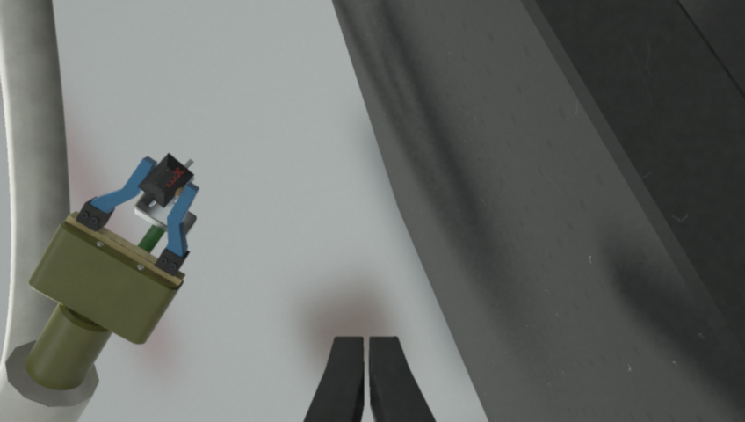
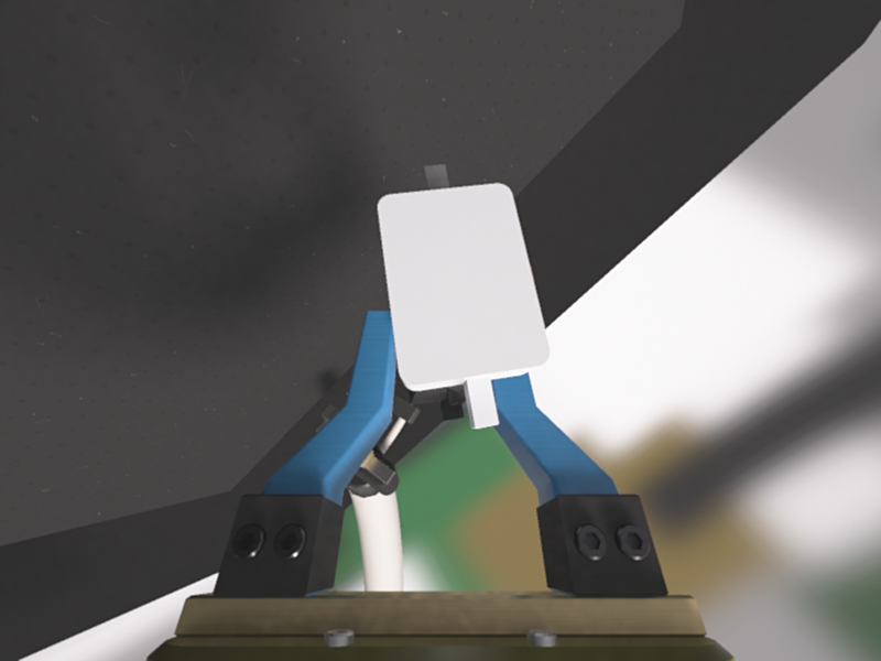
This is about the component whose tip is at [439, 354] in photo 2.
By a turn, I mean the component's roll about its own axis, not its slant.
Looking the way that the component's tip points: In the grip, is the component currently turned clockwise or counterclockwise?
counterclockwise
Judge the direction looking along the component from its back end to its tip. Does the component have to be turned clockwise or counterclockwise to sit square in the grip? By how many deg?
9° clockwise
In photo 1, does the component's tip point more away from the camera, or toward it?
toward
